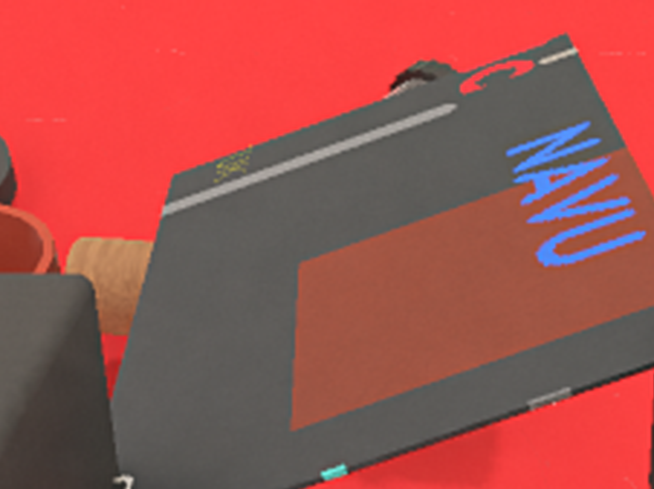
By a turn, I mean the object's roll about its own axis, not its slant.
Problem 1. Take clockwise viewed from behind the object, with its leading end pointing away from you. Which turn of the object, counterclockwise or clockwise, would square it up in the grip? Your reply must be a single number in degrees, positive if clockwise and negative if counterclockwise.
18.9
